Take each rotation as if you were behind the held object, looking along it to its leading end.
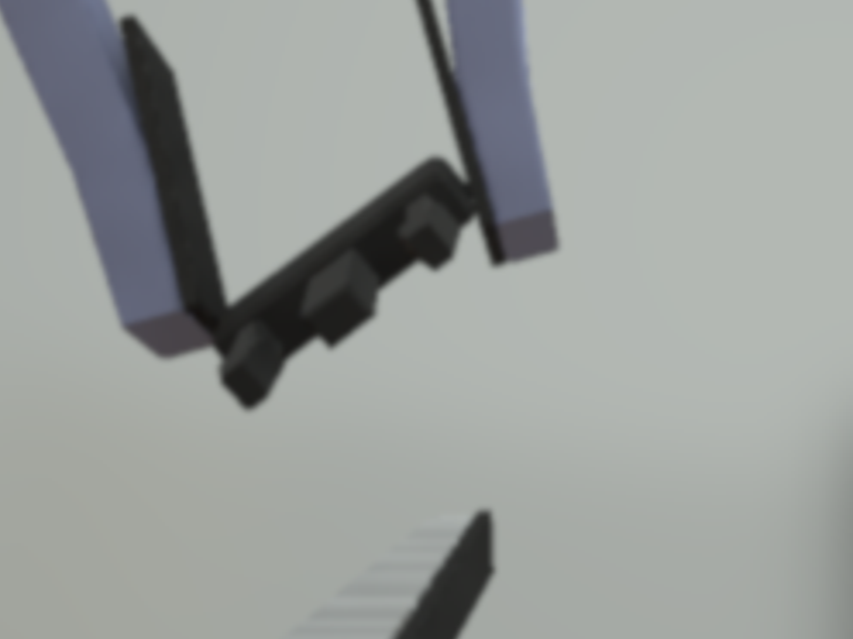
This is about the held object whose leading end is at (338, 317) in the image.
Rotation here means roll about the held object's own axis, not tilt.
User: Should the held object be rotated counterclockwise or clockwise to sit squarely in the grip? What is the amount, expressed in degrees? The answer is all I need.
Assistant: Counterclockwise, 22°
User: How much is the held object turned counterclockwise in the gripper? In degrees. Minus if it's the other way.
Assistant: -22
